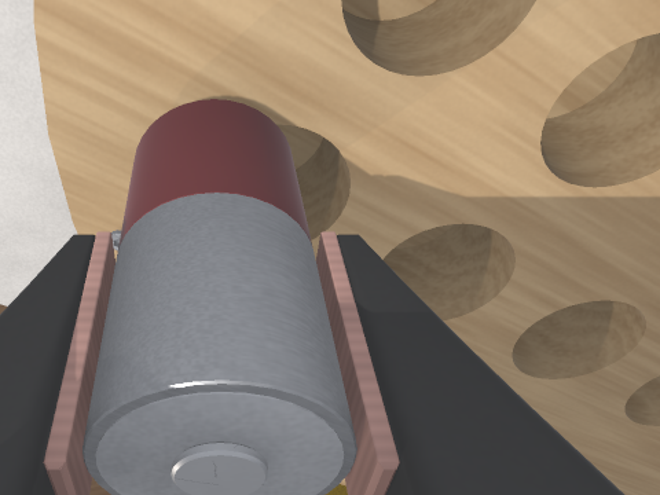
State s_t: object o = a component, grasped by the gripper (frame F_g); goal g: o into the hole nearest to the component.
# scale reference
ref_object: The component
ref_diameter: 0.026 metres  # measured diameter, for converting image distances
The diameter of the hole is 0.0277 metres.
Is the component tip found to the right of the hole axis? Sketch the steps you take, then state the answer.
Tip at (213, 170), hole at (271, 193)
Gap along the axis ≈ 3.4 mm
Pushed straight in, it lands at (213, 159)
Its miss has a component of 55.0 px to the left
Scale that way ≈ 5.79 px/mm
Offset = 55.0 / 5.79 = 9.5 mm
Answer: No
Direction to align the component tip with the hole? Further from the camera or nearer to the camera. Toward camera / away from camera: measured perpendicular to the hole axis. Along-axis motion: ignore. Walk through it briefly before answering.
Tip at (213, 170), hole at (271, 193)
Gap along the axis ≈ 3.4 mm
Pushed straight in, it lands at (213, 159)
Its miss has a component of 40.2 px nearer to the camera
Scale that way ≈ 4.76 px/mm
Offset = 40.2 / 4.76 = 8.4 mm
Answer: Further
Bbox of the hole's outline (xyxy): [194, 125, 350, 250]
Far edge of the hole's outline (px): (274, 251)
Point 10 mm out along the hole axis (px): (277, 229)
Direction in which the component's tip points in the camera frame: [0.00, -0.64, 0.77]
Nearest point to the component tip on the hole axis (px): (273, 205)
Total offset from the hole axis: 12.7 mm
